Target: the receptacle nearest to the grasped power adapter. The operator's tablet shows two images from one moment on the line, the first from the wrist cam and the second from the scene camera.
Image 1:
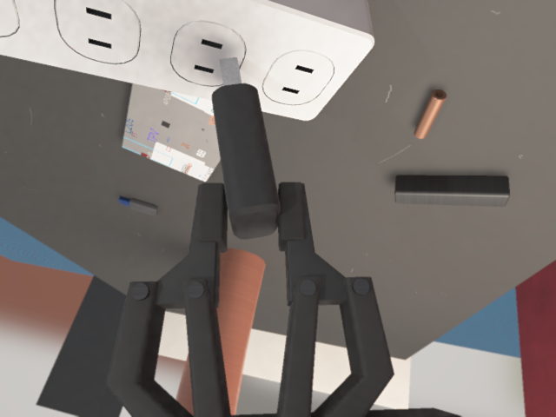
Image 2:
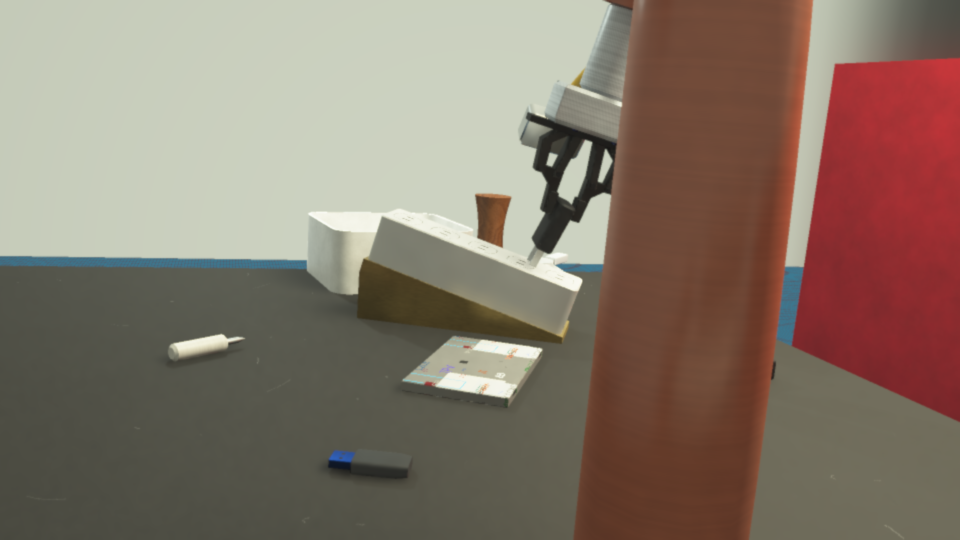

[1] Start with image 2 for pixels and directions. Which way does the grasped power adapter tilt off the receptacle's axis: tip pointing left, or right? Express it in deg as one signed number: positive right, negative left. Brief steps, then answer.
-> Tip at [531, 263]
50 mm back along its center line: [559, 212]
If it were straight, that would be at [551, 208]
The difference has a component of 9.1 px right
At about 1.19 px/mm, that's 9.1 / 1.19 = 7.6 mm
Its back end leans asin(7.6 / 50) = 9° that way, so its tip points left
Answer: -9
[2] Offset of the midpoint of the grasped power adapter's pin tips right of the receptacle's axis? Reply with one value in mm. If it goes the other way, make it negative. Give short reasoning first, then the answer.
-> Tip at [531, 263], receptacle at [521, 262]
Gap along the axis ≈ 2.5 mm
Pushed straight in, it lands at [530, 266]
Its miss has a component of 9.7 px right
Scale that way ≈ 1.17 px/mm
Offset = 9.7 / 1.17 = 8.3 mm
Answer: +8.3
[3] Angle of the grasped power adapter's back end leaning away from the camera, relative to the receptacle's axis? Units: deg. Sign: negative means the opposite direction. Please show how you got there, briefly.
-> If it were straight, the grasped power adapter would be seen about 78° from end-on
It's seen about 78° from end-on
Its back end leans 78 - 78 = 0°
Answer: 0
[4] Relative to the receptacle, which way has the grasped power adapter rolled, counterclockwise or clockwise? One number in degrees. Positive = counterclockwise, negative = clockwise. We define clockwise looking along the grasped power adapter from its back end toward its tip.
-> +20
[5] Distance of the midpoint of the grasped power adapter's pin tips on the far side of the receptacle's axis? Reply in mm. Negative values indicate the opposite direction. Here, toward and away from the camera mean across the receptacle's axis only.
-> -2.1
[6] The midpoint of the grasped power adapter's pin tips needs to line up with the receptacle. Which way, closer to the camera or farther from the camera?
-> farther
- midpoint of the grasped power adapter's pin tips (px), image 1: [229, 71]
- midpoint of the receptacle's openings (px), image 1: [207, 57]
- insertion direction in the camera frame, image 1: [-0.03, -0.93, 0.36]
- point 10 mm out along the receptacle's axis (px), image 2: [525, 251]
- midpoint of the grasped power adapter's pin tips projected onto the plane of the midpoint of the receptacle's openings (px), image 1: [229, 65]
